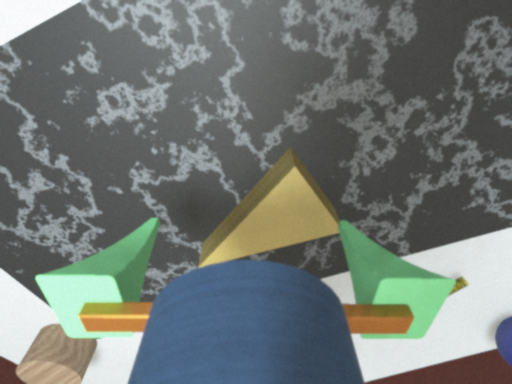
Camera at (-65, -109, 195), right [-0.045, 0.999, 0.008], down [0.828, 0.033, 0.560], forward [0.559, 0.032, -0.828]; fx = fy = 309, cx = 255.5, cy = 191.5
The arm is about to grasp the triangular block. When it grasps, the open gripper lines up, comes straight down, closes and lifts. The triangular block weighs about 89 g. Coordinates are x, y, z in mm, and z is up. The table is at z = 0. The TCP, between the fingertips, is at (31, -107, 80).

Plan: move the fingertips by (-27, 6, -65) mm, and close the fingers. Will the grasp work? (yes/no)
no

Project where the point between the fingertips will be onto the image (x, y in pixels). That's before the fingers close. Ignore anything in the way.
(262, 119)

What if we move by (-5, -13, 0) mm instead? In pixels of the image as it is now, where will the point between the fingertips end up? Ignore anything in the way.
(222, 214)

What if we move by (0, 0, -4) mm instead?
(249, 217)

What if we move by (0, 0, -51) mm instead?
(250, 169)
